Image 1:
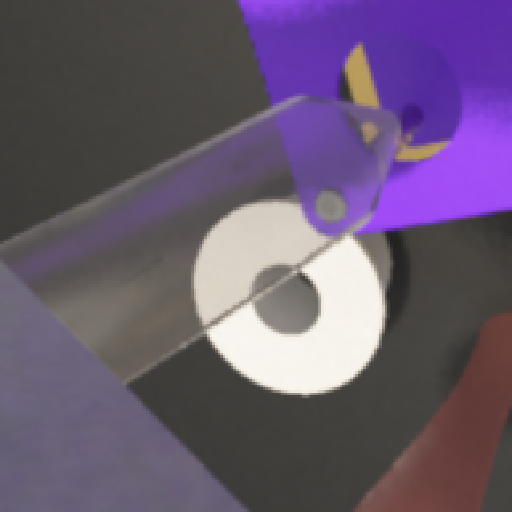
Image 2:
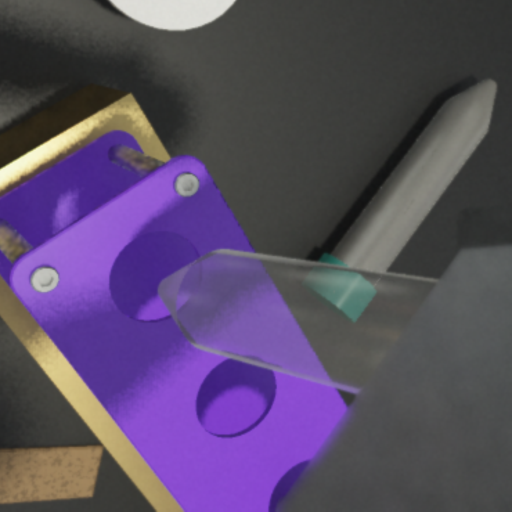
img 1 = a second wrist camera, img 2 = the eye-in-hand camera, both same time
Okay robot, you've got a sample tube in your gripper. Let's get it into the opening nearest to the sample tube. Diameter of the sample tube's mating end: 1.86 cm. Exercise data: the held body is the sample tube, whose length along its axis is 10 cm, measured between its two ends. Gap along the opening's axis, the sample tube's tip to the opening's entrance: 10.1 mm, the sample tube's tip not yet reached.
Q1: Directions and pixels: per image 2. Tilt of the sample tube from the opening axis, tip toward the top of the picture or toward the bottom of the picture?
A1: Down
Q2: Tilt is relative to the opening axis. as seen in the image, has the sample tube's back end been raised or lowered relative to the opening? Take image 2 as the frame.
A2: it's been raised.
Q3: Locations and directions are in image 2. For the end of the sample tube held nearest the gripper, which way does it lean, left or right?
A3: right
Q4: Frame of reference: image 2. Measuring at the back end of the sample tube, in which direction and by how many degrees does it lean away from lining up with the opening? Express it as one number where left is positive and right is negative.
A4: -14°
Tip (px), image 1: (386, 126)
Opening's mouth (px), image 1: (398, 99)
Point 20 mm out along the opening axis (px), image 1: (356, 142)
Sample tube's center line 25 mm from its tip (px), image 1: (281, 190)
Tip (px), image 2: (168, 289)
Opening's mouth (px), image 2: (157, 277)
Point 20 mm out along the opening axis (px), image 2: (194, 304)
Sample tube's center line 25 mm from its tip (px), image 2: (249, 306)
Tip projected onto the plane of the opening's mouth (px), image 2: (150, 276)
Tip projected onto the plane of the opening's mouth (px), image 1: (406, 105)
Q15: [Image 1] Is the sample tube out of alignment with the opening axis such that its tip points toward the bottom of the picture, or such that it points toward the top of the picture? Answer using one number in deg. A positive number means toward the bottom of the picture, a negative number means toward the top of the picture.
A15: -6
